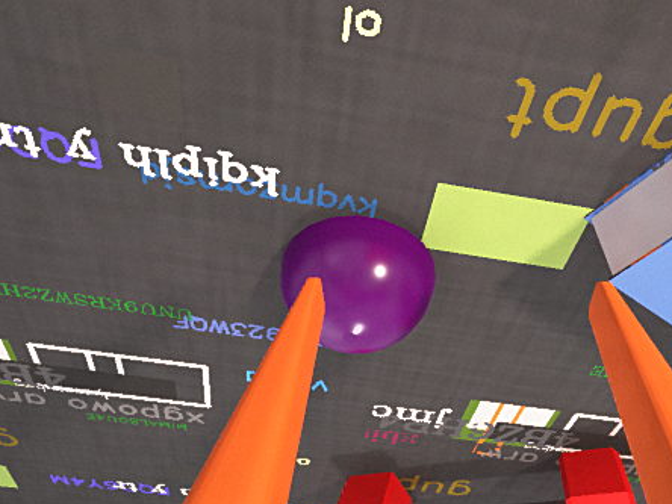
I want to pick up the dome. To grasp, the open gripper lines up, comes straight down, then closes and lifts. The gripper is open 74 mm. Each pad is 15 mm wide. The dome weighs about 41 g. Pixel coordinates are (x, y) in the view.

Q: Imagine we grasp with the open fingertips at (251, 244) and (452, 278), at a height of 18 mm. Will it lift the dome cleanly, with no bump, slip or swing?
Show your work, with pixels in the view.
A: Way in: clear.
The fingers overlap it by 10 mm from their tips.
They meet a corner or a slope.
That's too steep for friction to hold.
Answer: No
